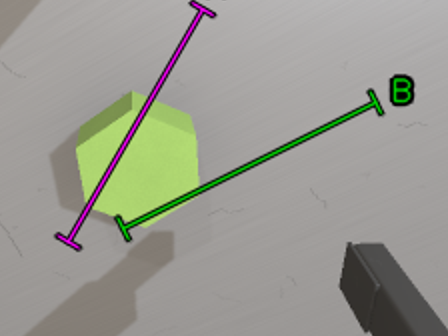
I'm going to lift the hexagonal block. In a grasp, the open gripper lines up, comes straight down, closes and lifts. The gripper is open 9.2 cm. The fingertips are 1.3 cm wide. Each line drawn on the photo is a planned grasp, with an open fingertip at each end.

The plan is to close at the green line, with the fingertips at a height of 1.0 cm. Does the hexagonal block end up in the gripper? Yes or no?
No
